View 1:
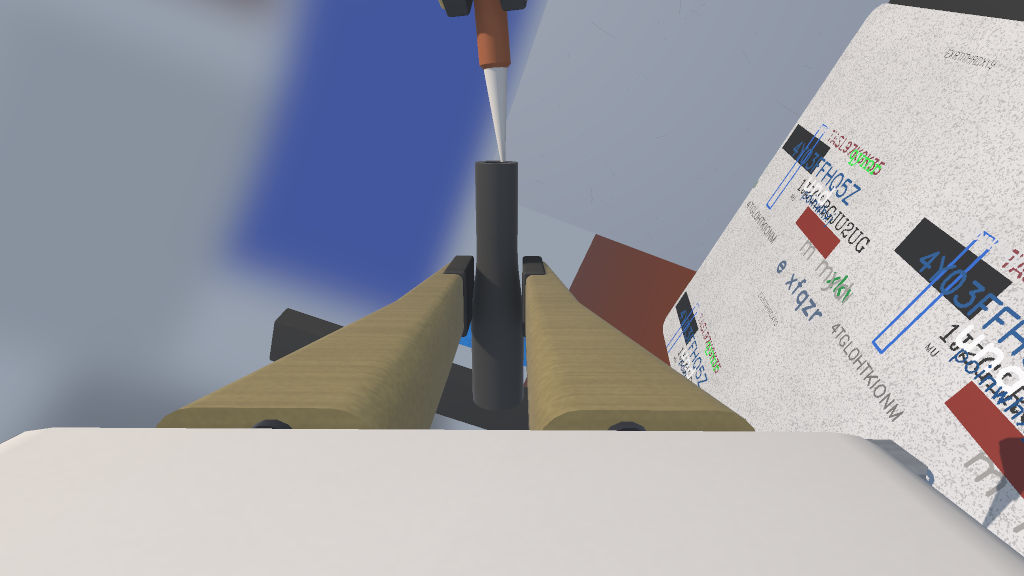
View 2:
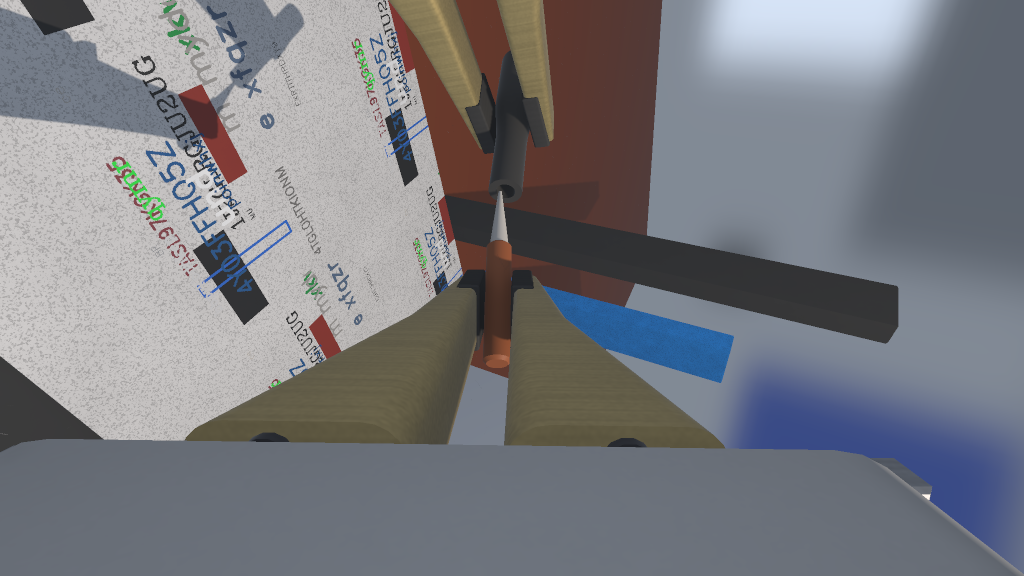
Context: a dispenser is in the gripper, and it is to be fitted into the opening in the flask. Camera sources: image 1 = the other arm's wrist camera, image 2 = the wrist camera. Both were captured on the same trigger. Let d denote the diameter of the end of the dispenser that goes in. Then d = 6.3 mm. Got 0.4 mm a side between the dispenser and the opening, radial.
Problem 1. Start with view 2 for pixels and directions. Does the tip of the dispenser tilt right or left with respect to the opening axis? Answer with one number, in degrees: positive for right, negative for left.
-5
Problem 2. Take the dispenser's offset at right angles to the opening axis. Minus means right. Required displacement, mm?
-2 mm
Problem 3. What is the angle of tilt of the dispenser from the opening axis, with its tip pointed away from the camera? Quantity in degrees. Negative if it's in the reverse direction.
+1
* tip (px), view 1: [503, 161]
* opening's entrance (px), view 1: [496, 162]
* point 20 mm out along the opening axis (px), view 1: [495, 85]
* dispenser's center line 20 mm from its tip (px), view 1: [496, 85]
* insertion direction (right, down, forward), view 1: [-0.01, 0.95, 0.31]
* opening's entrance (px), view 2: [505, 191]
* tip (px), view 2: [500, 192]
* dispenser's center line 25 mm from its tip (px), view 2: [499, 247]
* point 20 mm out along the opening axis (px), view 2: [499, 235]
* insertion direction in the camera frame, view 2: [0.07, -0.84, 0.54]
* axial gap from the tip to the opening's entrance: 0 mm
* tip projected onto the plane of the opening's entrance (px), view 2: [500, 191]
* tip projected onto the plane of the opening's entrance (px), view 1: [503, 162]
